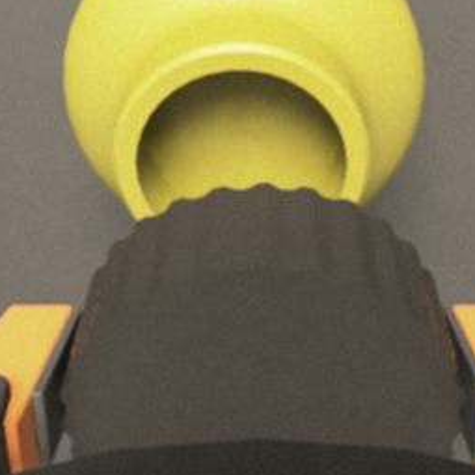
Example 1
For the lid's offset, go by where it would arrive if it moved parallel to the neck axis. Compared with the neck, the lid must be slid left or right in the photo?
Left
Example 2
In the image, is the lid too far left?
No
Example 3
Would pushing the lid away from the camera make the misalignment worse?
Yes
